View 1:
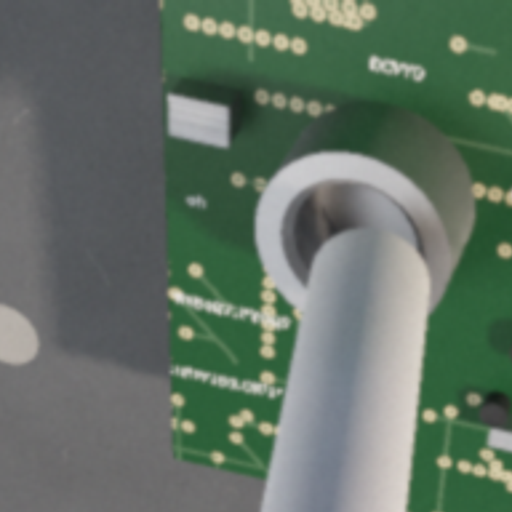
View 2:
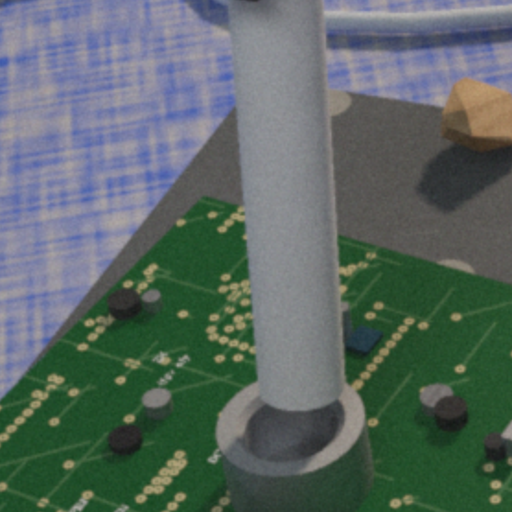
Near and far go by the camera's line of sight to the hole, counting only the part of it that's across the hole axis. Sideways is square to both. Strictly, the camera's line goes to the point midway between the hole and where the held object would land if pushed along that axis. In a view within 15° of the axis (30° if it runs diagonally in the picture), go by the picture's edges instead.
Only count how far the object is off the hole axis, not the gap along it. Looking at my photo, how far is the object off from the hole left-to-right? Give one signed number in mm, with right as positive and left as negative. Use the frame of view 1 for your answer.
+4.2 mm
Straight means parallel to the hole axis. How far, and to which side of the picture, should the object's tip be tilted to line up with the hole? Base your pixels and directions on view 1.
9° to the right
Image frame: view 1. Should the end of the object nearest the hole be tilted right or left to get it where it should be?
right
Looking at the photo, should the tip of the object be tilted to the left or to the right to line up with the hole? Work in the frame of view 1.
To the right.
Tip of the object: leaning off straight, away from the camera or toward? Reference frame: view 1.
Away
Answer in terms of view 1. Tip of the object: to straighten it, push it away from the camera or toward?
Toward
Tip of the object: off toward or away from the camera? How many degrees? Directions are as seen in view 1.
Away, 5°
